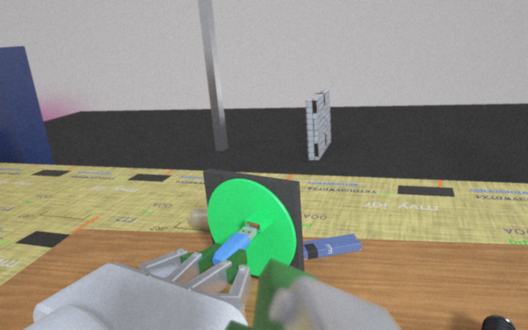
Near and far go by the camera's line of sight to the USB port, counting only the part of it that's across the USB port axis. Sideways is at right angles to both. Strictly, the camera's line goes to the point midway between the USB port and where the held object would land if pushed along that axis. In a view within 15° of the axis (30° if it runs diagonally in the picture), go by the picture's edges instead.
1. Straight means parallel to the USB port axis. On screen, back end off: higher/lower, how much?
Lower, 7°

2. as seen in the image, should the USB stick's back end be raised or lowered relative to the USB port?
it should be raised.

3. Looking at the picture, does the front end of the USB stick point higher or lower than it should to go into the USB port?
higher

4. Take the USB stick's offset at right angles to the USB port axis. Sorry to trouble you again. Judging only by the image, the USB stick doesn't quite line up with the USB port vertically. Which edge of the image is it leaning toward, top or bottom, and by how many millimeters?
Bottom, 1.3 mm
